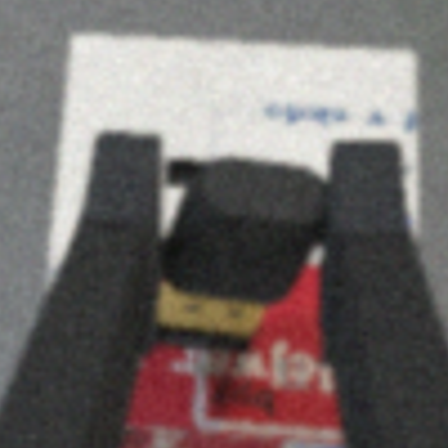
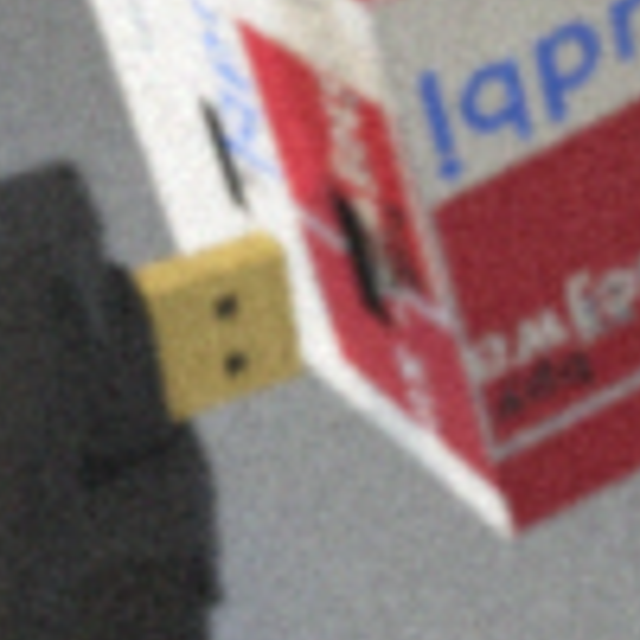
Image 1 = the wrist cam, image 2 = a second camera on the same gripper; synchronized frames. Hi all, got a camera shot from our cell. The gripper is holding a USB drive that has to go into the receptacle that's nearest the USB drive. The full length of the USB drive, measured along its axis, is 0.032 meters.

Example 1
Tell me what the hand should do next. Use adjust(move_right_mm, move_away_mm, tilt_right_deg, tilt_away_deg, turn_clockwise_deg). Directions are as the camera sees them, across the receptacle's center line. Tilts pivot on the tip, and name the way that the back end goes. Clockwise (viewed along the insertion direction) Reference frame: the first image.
adjust(0.0, 0.0, -8, -3, 0)

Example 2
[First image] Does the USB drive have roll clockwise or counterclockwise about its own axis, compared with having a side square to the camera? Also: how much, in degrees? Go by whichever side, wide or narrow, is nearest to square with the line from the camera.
Counterclockwise, 21°

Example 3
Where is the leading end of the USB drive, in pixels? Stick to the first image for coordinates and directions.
(205, 313)

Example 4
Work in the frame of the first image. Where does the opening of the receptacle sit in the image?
(202, 332)

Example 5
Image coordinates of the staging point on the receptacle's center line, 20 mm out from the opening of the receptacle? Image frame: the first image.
(211, 269)

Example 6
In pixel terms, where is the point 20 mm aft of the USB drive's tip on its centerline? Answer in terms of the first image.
(240, 241)

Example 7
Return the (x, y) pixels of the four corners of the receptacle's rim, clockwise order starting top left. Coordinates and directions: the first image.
(156, 312), (251, 319), (250, 353), (154, 346)

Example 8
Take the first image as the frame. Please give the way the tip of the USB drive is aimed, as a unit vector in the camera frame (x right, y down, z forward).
[-0.08, 0.47, 0.88]

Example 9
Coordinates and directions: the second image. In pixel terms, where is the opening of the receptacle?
(360, 260)

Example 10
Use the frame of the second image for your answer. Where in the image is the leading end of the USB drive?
(285, 299)

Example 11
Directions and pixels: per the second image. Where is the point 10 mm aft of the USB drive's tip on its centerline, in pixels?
(168, 341)

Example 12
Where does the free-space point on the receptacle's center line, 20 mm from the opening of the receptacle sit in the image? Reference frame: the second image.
(137, 377)

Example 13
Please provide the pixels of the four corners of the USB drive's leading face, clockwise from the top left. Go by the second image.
(263, 223), (289, 246), (307, 375), (282, 350)

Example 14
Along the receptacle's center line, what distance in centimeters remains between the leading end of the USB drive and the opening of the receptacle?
0.7 cm

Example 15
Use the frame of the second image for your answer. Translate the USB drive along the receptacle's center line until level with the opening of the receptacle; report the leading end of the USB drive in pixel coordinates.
(360, 260)

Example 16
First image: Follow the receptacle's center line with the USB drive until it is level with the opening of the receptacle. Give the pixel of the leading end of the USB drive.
(202, 333)
